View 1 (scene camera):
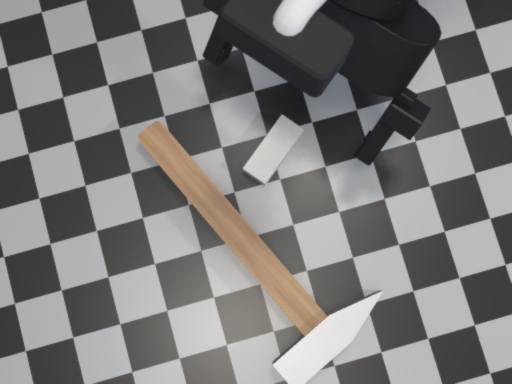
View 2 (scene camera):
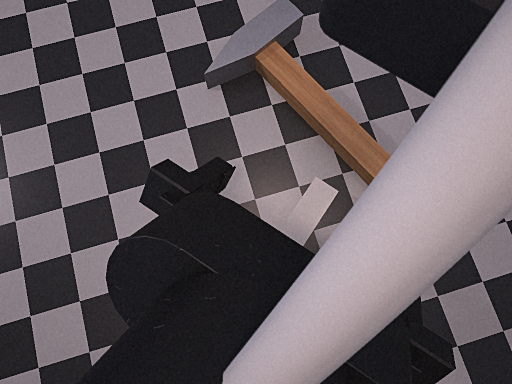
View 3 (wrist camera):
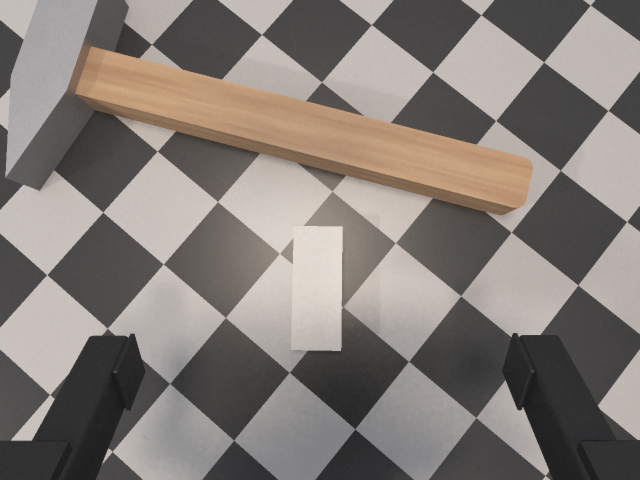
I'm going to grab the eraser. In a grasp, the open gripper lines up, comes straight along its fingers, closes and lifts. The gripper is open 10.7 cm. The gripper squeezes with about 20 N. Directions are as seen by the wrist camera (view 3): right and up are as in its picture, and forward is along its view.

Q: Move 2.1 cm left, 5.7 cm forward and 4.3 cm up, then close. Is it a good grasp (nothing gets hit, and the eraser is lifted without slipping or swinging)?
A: No

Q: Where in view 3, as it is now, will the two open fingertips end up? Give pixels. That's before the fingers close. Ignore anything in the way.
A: (139, 215) and (402, 214)
